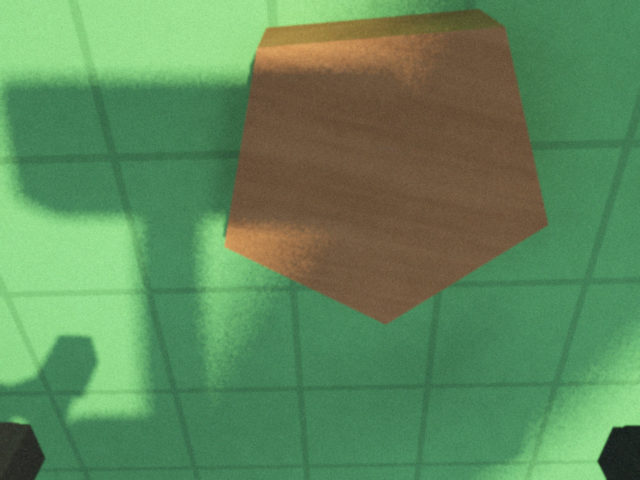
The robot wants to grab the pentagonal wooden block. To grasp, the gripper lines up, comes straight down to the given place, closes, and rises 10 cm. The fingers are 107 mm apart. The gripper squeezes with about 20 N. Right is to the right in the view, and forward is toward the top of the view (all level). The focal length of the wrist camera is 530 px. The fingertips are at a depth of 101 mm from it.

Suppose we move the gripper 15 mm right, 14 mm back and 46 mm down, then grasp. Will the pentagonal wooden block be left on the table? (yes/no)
yes
